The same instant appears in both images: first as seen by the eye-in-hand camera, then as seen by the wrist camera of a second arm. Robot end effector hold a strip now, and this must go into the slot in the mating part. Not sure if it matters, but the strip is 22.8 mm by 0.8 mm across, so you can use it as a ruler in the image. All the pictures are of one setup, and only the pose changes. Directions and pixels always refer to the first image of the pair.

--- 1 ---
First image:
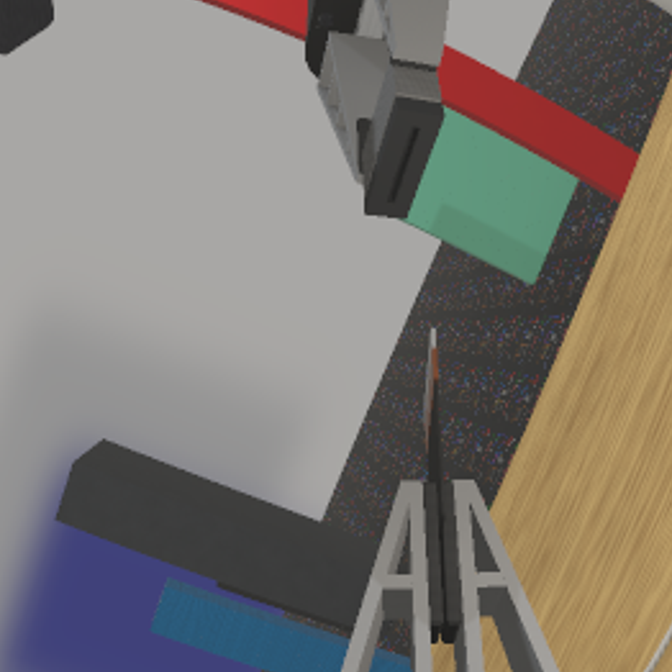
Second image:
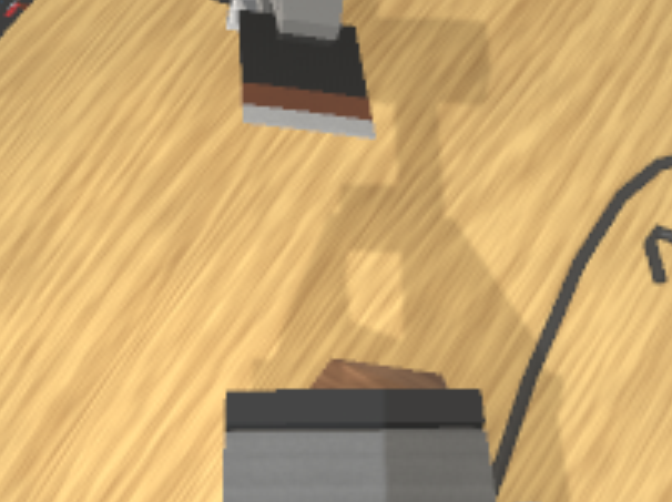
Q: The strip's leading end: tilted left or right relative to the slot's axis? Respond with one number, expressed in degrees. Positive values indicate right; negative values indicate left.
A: 2
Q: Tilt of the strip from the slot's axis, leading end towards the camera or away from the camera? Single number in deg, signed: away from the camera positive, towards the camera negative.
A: 4
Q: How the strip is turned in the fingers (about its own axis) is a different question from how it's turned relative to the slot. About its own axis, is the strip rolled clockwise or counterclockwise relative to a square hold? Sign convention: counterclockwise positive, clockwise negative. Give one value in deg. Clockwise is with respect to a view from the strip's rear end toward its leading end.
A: 0
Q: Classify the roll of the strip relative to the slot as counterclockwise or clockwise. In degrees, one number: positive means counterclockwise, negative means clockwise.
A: 13
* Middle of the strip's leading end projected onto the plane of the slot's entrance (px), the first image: (406, 153)

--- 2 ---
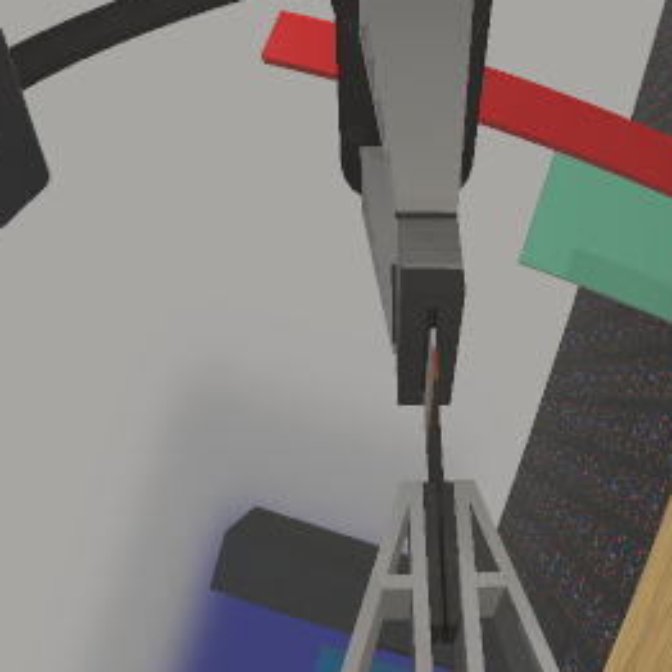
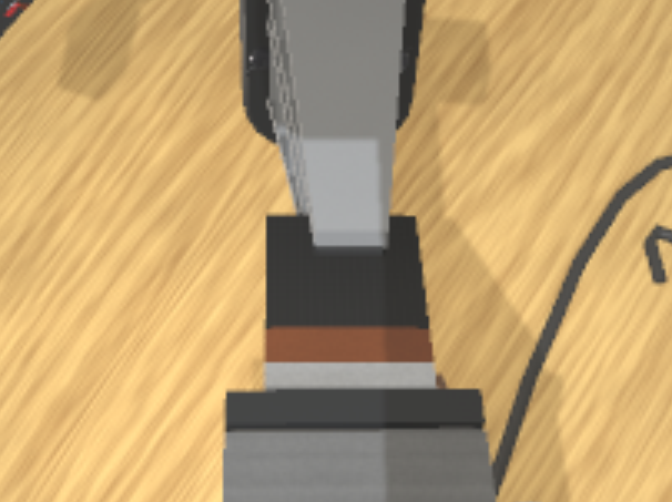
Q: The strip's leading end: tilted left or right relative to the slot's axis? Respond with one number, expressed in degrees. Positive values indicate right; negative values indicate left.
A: 0
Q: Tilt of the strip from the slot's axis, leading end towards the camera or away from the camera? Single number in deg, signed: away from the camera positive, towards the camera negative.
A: 0
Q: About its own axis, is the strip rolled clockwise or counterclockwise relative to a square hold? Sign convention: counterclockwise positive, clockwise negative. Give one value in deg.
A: 0
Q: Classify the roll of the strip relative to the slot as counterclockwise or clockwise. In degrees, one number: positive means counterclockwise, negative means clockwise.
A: 0
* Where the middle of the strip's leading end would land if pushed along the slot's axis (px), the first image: (428, 353)

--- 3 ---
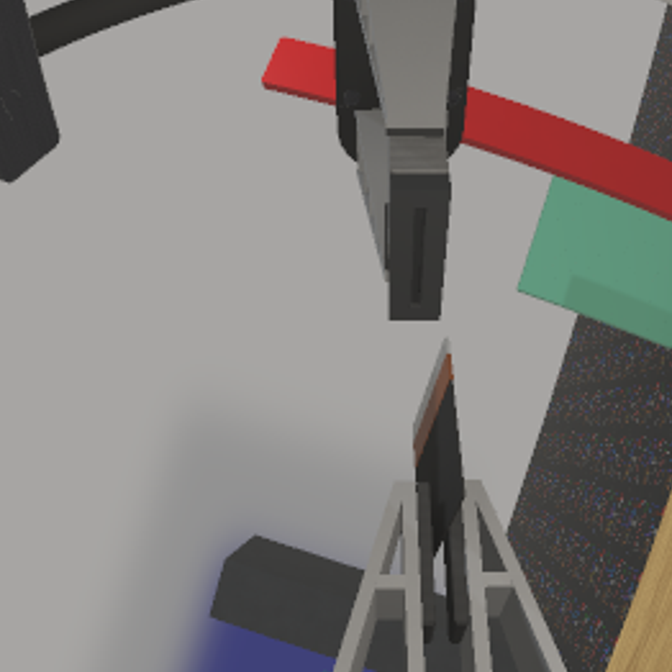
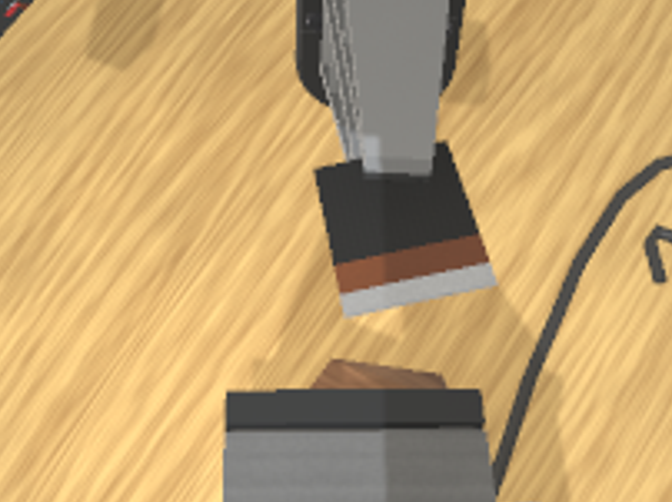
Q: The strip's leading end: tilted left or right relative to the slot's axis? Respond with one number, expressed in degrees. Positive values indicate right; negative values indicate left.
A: -1
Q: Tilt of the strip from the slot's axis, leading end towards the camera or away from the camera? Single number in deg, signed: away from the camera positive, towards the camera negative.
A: 7
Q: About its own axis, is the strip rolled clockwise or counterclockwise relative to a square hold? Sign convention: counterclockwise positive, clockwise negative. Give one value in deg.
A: -12
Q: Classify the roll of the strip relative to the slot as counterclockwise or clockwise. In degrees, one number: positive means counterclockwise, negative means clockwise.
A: -12
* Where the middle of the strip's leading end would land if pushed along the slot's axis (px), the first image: (424, 301)
